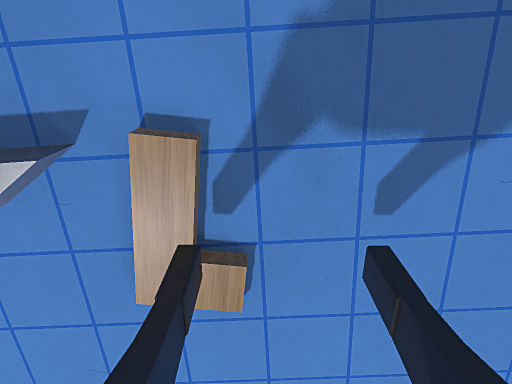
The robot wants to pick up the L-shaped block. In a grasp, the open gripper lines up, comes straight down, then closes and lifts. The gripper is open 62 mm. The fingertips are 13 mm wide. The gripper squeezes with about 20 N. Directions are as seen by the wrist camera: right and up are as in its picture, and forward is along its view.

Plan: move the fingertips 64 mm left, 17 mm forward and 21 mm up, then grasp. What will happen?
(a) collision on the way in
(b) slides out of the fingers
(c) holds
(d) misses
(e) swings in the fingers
c

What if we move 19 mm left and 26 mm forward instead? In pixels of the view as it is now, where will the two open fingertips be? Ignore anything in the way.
[170, 249] and [304, 250]

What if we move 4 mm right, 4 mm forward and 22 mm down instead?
[213, 315] and [370, 315]

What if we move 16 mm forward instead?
[208, 253] and [351, 254]
